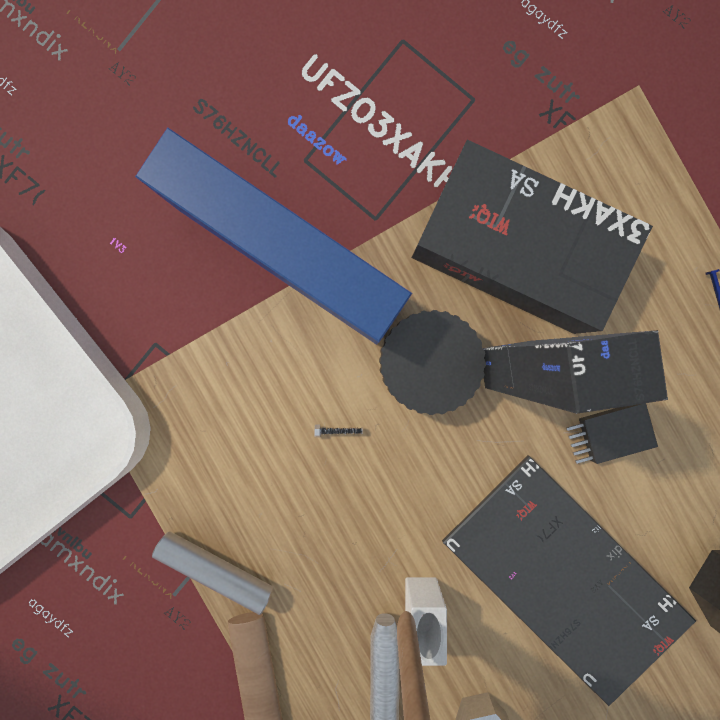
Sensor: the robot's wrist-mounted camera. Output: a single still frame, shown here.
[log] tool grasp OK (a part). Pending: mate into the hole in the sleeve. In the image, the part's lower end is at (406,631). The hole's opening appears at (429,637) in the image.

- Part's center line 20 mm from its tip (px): (412,679)
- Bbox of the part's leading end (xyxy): [396, 611, 416, 651]
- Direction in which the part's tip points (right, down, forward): [0.03, -0.04, 1.00]
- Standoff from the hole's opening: 5.0 mm
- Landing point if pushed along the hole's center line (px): (404,621)
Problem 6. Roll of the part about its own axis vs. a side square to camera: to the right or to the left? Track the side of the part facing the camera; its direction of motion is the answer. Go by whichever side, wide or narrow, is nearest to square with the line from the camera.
Right
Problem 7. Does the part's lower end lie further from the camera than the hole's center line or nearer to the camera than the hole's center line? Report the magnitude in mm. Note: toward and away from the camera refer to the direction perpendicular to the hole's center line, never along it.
7.4 mm nearer
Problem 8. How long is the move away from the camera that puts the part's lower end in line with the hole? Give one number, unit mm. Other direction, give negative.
7.4
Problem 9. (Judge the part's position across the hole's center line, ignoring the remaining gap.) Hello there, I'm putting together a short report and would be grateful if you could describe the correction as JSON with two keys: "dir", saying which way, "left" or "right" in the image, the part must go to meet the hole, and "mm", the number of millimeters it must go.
{"dir": "right", "mm": 7.7}
